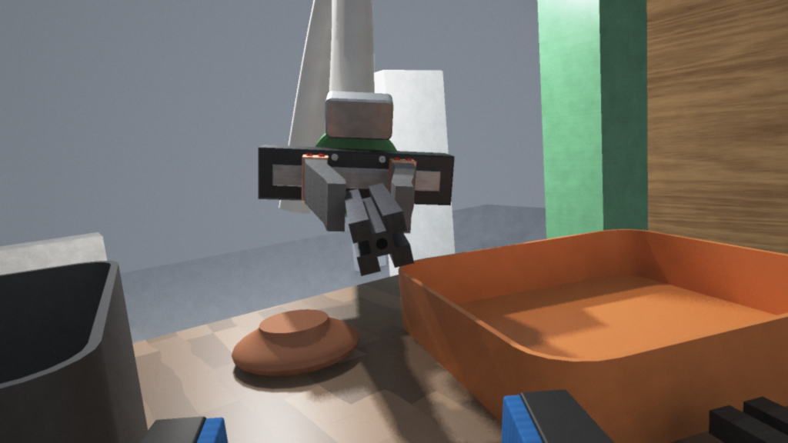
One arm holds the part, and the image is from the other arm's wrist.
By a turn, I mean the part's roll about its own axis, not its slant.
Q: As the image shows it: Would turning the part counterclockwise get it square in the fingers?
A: No

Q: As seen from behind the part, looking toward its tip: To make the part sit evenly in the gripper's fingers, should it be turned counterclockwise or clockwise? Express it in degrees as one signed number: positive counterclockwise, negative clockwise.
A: 15

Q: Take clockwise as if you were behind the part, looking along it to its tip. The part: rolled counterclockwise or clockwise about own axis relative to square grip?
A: Clockwise

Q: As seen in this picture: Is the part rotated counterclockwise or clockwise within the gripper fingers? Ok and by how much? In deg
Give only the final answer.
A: Counterclockwise, 15°
